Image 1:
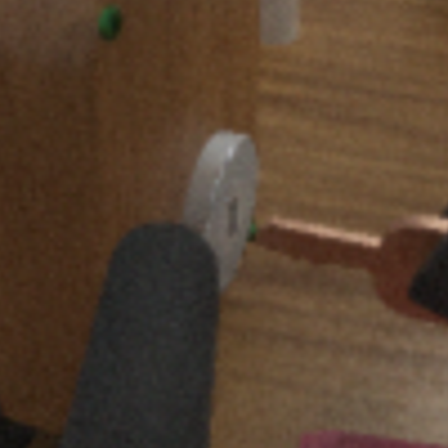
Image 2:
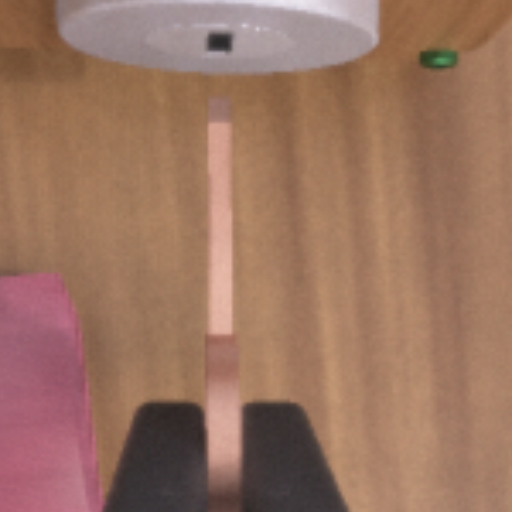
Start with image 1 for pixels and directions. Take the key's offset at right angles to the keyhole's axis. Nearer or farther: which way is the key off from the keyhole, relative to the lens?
Farther
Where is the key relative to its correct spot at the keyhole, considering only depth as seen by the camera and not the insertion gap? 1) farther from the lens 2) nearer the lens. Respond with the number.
1
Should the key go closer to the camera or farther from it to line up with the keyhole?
Closer
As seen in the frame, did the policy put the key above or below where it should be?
Below
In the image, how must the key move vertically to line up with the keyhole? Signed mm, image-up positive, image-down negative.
+2 mm
